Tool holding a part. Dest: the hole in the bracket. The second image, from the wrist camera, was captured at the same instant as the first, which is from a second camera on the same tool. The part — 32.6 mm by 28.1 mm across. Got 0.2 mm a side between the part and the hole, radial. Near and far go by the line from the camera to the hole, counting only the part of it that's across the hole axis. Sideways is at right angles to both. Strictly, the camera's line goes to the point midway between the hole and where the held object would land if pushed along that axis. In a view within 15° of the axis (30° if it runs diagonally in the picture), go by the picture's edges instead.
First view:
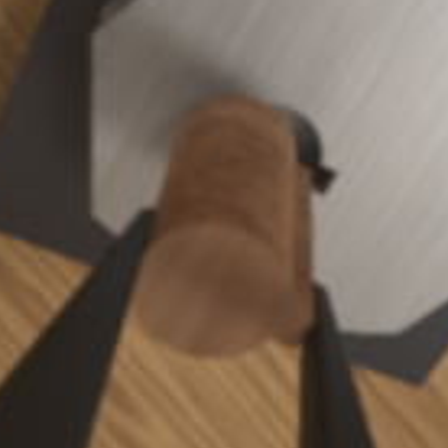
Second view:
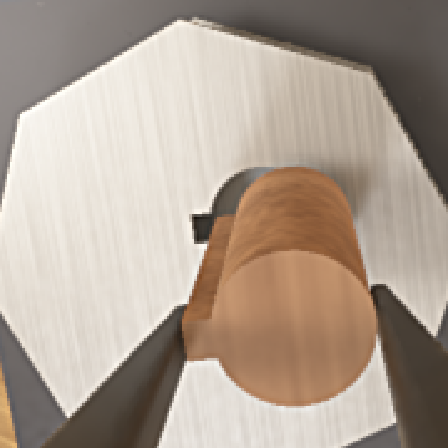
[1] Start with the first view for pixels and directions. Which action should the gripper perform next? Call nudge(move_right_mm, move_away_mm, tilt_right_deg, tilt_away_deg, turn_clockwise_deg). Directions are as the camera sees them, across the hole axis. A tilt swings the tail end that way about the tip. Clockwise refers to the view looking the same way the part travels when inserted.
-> nudge(6.7, 3.3, 4, 4, 0)

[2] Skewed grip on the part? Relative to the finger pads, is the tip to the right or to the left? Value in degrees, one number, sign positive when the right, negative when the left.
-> +1

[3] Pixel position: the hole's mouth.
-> [263, 155]

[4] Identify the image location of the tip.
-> [235, 149]

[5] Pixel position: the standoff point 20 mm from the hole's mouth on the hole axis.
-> [265, 199]

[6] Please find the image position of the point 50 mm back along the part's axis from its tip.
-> [216, 265]

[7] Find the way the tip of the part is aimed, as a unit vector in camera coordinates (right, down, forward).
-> [-0.02, -0.39, 0.92]

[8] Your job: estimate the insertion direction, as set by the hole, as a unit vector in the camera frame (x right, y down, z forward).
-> [-0.08, -0.45, 0.89]

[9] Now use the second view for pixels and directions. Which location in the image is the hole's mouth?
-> [265, 222]

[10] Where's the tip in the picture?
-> [294, 222]

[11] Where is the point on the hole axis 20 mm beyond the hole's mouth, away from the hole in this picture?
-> [254, 248]

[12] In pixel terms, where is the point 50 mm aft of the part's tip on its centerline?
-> [293, 307]

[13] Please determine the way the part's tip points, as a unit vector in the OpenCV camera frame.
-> [0.02, -0.20, 0.98]

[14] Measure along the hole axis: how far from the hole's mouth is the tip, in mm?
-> 2.8 mm

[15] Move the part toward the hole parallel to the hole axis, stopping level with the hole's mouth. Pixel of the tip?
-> [295, 219]

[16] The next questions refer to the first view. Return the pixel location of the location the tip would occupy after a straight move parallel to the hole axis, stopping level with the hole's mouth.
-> [235, 143]

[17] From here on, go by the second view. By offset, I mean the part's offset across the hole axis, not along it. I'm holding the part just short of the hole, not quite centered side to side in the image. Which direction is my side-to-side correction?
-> Leftward.

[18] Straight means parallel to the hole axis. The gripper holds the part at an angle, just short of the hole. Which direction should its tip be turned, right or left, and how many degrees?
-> Right, 5 degrees
